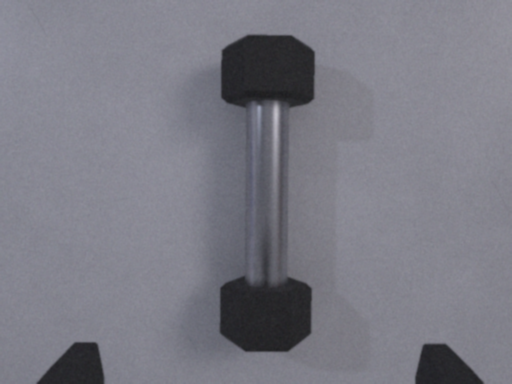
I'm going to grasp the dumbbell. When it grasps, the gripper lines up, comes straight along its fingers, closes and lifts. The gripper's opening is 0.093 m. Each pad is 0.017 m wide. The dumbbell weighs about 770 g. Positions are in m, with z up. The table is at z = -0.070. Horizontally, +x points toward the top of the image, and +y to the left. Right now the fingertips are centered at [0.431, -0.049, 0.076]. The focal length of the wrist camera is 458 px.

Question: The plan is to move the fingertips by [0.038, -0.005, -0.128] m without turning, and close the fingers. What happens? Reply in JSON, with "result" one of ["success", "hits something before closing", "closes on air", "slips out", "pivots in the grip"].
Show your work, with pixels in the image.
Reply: Open fingertips: [183, 203] and [346, 205]
Their height above the table: 0.017 m
Way in: clear.
The fingers overlap it by 0.022 m from their tips.
Width at the pads: 0.023 m
Once gripped, the pads press on it head-on.
Weight: about 770 g
Center of mass: [266, 193]
The pads can hold that.
Answer: {"result": "success"}

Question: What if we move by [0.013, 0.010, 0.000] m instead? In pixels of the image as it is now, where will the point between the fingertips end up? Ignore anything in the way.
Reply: [227, 317]

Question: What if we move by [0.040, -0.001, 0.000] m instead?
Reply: [265, 223]

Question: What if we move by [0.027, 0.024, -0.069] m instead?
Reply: [202, 237]
